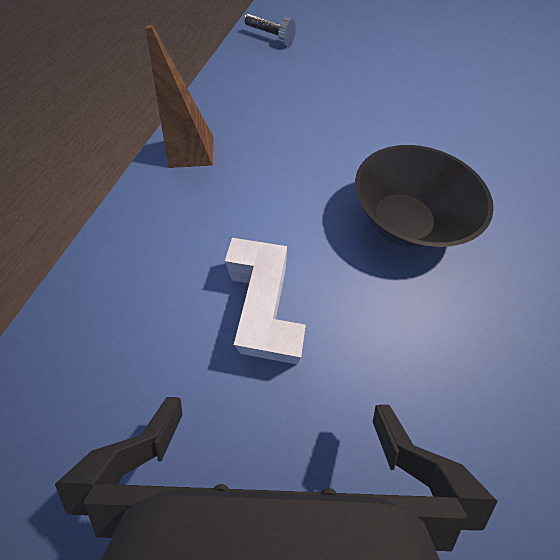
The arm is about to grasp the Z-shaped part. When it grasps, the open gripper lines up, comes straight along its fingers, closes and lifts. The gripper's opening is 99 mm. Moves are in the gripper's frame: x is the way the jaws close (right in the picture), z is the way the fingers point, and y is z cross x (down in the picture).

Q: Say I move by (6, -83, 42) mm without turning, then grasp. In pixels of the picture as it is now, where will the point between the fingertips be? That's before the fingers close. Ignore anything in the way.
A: (294, 234)

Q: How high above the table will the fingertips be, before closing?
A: 65 mm

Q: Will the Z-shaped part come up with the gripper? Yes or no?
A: No

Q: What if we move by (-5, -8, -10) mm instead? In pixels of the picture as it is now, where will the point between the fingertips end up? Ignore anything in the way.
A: (267, 412)

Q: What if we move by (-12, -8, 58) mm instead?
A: (263, 334)

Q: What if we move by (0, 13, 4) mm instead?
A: (277, 422)

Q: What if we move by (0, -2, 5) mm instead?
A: (277, 397)
